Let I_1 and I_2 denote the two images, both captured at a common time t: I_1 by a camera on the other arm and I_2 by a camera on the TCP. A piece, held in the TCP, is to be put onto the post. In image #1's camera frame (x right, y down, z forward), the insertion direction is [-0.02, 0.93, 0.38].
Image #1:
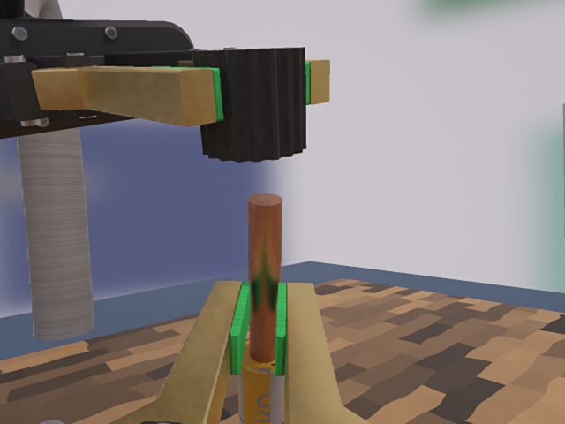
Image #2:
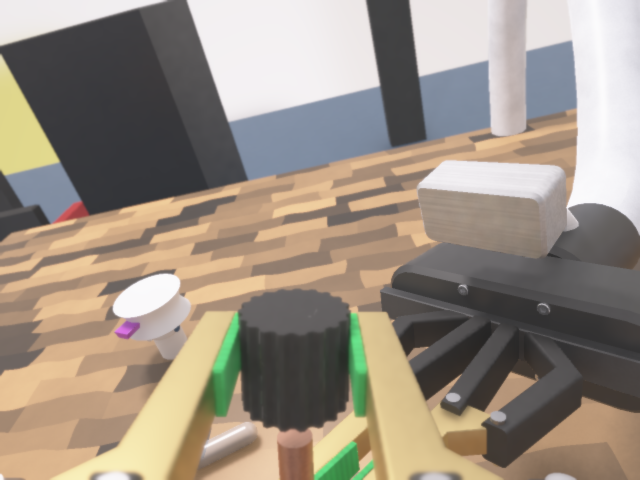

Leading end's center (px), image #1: (254, 148)
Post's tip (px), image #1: (265, 199)
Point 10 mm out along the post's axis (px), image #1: (265, 160)
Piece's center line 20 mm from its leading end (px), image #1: (249, 60)
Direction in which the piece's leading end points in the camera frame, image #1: [0.03, 0.93, 0.38]
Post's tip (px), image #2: (294, 436)
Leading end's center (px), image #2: (295, 397)
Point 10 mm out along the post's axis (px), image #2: (292, 400)
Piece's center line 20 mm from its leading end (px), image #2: (294, 319)
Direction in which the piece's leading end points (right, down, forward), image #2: [0.00, 0.96, 0.27]
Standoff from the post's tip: 12.6 mm
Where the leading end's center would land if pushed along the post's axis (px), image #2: (298, 443)
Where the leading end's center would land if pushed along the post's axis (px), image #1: (255, 197)
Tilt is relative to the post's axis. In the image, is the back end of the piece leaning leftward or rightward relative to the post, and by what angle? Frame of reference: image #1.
Leftward, 3°
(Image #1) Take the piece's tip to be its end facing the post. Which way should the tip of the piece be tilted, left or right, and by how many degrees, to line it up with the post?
Left, 3 degrees
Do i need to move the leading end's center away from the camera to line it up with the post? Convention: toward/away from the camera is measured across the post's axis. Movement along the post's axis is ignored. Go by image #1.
No
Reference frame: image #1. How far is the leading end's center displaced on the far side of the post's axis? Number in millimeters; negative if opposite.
+1.5
